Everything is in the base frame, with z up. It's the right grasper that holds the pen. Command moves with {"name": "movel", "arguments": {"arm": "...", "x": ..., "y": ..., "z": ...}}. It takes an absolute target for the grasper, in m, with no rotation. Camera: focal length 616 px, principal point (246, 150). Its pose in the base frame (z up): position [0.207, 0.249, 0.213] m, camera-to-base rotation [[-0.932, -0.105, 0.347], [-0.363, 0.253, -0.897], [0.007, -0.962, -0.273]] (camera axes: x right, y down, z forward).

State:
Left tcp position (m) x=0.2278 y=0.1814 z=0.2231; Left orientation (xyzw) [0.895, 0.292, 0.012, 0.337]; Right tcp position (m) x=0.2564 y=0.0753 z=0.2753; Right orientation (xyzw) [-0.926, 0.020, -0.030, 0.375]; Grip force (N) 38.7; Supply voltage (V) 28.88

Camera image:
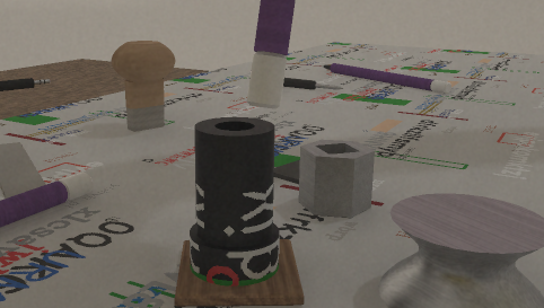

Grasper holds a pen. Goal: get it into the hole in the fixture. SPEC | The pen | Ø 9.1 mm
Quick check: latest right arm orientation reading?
[-0.926, 0.020, -0.030, 0.375]

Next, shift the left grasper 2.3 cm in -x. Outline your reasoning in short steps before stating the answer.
Now at x=0.2278 y=0.1814 z=0.2231
Move by x=-0.0230 y=0.0000 z=0.0000
x: 0.2278 - 0.0230 = 0.2048
y: 0.1814 + 0.0000 = 0.1814
z: 0.2231 + 0.0000 = 0.2231
Final answer: {"name": "movel", "arguments": {"arm": "left", "x": 0.2048, "y": 0.1814, "z": 0.2231}}
